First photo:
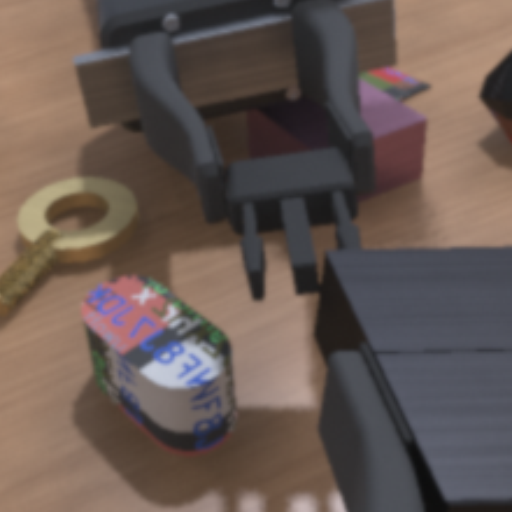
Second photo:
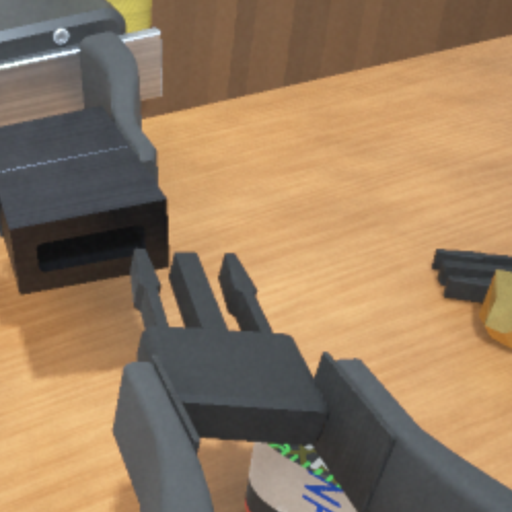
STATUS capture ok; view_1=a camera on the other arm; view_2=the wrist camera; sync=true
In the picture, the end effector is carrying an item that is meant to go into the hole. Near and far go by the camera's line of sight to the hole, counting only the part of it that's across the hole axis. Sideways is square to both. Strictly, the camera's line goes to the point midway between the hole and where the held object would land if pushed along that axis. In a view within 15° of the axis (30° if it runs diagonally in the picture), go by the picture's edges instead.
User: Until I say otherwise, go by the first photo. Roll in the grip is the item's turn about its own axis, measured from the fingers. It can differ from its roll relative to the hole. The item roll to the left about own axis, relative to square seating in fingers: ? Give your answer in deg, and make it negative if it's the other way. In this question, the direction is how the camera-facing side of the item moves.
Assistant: 0

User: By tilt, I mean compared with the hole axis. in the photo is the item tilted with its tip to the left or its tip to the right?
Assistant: left

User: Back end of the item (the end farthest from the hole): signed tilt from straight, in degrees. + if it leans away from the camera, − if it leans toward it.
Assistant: 4°

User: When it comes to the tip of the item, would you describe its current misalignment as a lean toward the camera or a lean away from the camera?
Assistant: Toward

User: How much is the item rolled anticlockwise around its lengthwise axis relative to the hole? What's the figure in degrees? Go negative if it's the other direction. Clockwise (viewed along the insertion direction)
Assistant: -12

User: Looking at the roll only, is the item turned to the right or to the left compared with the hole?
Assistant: Left
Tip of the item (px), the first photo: x=306, y=280
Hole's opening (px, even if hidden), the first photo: x=416, y=291
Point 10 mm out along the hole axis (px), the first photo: x=397, y=261
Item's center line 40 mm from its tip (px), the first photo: x=288, y=184
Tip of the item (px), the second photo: x=181, y=264
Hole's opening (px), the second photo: x=91, y=248
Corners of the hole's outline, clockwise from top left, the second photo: x=35, y=244, x=144, y=223, x=145, y=253, x=39, y=273
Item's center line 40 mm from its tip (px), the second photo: x=231, y=396
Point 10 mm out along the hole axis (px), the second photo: x=102, y=273
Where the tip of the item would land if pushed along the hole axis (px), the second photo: x=169, y=244
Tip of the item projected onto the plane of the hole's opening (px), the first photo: x=317, y=306

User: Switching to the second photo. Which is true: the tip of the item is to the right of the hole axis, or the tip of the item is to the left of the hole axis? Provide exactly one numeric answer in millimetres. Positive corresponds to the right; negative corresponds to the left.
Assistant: 15.8

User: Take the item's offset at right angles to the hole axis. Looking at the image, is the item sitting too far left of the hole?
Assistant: No
